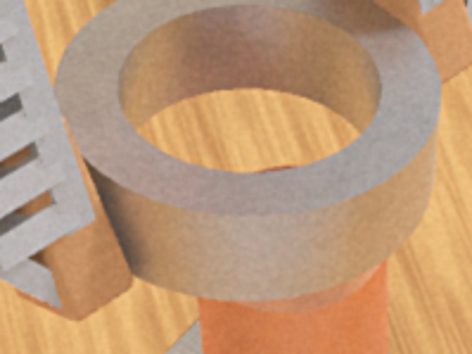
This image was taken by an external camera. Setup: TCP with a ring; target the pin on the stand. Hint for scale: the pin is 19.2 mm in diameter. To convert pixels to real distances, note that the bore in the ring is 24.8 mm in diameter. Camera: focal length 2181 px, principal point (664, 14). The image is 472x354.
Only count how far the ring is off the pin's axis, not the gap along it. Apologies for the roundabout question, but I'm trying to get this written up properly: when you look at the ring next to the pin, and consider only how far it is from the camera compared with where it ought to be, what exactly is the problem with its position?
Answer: It's too far from the camera
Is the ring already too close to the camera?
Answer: No
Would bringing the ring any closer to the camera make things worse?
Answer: No
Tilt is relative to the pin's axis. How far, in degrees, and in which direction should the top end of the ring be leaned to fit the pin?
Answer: 4° to the left
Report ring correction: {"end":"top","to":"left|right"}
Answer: {"end":"top","to":"left"}
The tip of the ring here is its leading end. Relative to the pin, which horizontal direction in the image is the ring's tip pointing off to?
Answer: Left
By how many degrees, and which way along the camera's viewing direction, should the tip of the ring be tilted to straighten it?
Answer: 5° away from the camera
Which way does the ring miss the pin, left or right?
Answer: left
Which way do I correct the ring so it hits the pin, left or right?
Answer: right
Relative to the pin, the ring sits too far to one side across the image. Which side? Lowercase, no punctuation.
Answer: left
